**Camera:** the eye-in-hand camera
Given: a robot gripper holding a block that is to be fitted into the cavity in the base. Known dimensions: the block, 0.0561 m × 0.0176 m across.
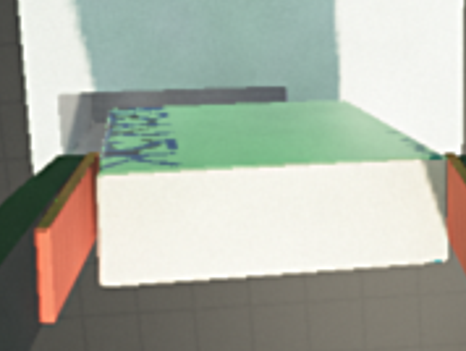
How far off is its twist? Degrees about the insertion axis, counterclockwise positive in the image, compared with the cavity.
-2
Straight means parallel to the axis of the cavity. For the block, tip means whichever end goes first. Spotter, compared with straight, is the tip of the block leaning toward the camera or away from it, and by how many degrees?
Away from the camera, 9°
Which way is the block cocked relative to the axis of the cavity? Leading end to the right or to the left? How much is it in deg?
8° left
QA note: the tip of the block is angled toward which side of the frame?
Left
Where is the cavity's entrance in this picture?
(173, 125)
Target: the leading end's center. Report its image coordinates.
(232, 141)
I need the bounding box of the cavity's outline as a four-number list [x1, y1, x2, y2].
[56, 85, 289, 164]
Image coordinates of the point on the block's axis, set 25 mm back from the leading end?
(247, 166)
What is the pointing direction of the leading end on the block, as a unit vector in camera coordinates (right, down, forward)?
[-0.17, -0.06, 0.98]
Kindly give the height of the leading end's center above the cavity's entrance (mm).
12
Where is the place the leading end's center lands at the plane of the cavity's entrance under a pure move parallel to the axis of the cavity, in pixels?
(235, 126)
